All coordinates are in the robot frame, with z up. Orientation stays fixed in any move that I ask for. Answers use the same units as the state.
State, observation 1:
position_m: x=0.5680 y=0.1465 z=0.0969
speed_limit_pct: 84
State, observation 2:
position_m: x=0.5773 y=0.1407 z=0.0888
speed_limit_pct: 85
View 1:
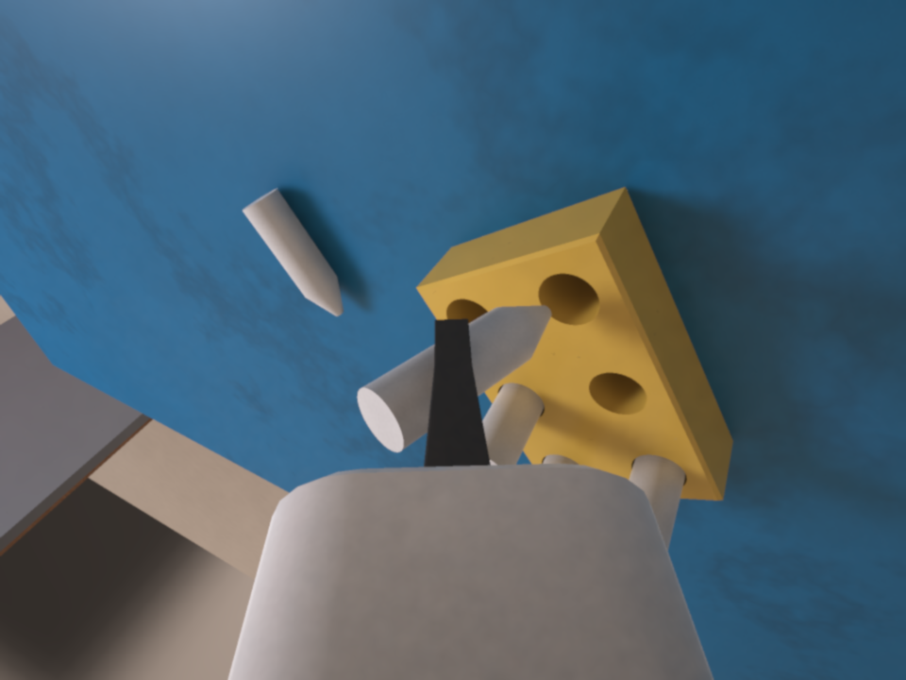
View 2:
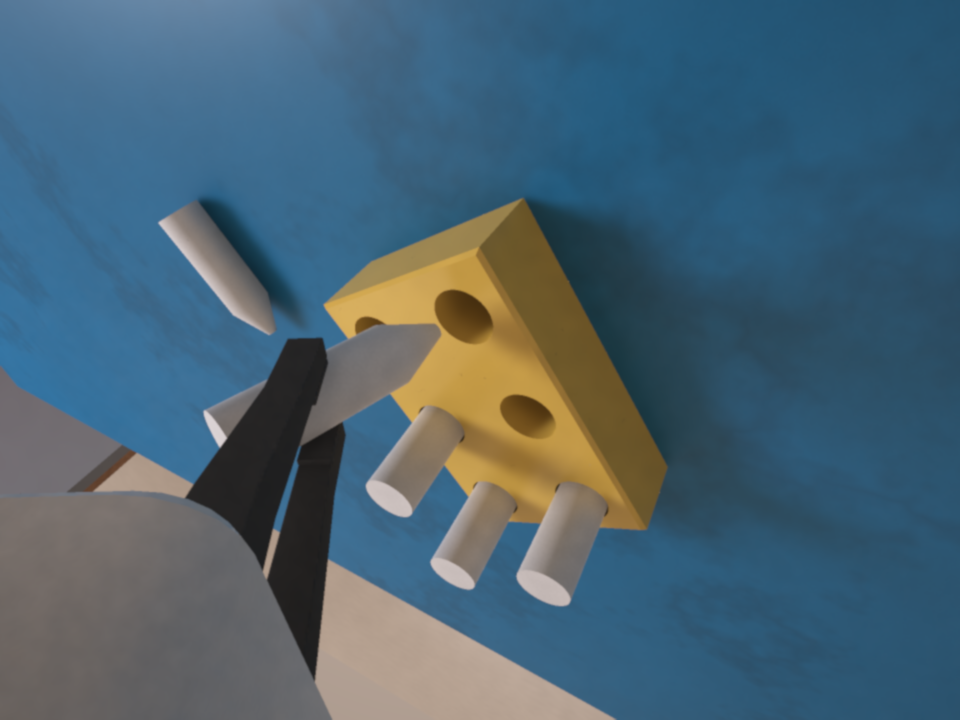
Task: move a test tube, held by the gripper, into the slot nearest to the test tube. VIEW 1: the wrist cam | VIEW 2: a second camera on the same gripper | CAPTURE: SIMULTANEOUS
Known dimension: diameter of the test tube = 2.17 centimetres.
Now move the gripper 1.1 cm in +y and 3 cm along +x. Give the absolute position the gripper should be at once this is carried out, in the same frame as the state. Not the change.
x=0.6073 y=0.1517 z=0.0888

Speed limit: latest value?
85%

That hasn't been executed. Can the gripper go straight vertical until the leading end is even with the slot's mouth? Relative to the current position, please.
x=0.0000 y=0.0000 z=-0.0098
